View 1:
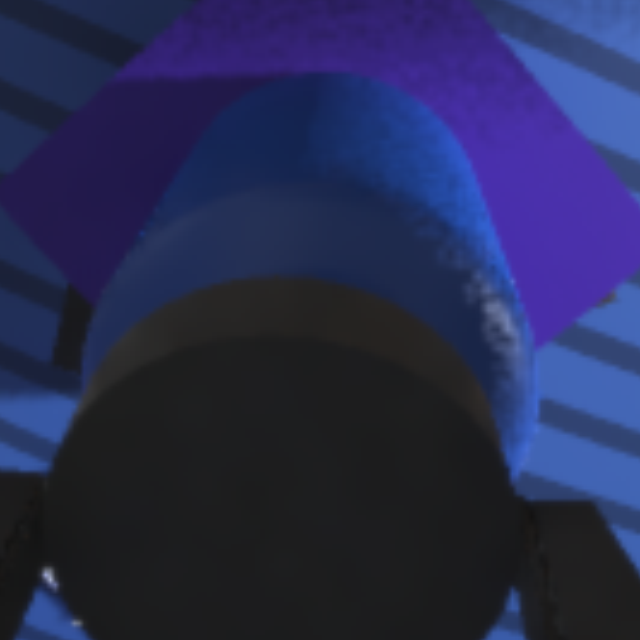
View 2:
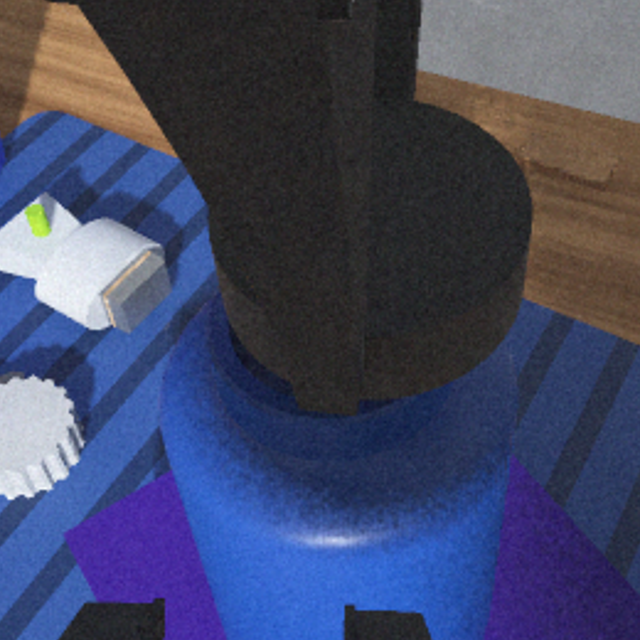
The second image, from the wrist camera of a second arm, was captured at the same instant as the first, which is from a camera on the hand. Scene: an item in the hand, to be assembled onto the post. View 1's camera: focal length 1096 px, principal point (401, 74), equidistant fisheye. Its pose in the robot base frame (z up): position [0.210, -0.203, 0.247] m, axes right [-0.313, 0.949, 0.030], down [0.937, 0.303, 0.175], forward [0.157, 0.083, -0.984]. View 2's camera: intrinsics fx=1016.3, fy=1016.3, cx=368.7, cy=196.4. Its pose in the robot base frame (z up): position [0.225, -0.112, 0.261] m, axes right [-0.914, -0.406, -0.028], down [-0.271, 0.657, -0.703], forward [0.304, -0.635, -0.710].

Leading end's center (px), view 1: (285, 473)
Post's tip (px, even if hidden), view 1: (301, 479)
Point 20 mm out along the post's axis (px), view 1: (289, 593)
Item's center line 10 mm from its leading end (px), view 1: (281, 531)
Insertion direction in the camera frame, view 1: [-0.03, -0.17, 0.98]
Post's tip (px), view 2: (332, 312)
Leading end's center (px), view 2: (372, 271)
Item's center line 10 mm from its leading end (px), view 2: (370, 222)
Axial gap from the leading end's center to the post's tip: 8.6 mm
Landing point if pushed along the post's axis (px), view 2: (374, 310)
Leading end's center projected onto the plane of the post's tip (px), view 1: (291, 430)

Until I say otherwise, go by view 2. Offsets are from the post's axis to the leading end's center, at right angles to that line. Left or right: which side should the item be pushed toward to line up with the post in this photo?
left

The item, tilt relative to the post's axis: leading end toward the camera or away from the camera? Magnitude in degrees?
1.5° away

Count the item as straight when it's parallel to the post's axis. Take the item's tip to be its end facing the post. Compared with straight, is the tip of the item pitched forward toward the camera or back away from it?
The tip is pitched back away from the camera.
